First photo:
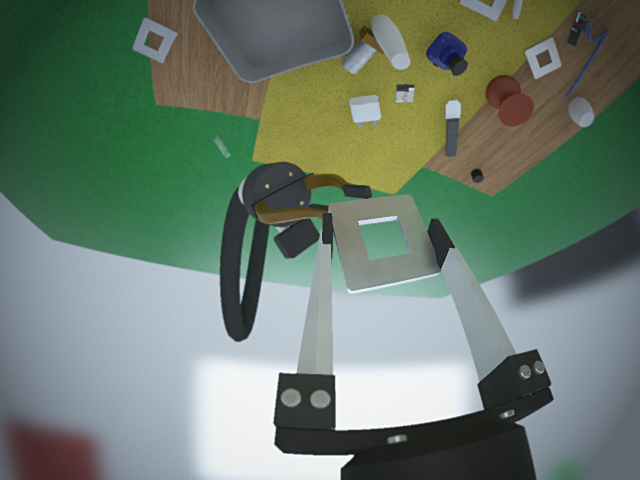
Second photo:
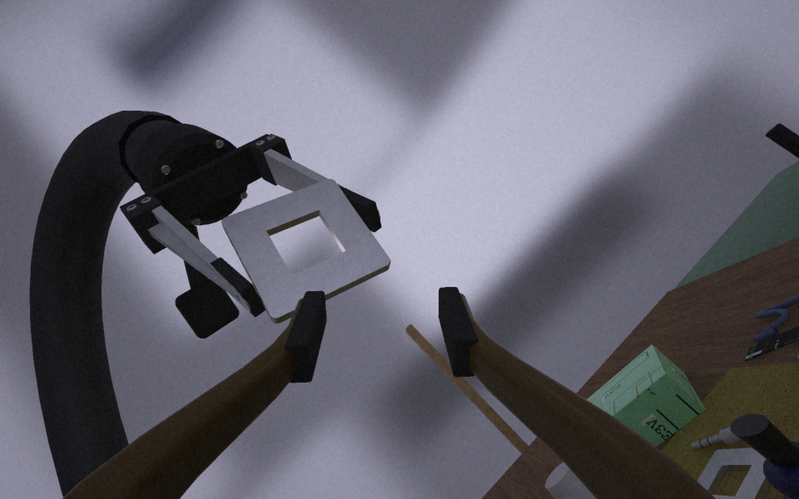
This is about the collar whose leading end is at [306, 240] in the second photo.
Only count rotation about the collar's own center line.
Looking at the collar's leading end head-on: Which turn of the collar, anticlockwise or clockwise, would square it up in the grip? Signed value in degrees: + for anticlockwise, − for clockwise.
11.9
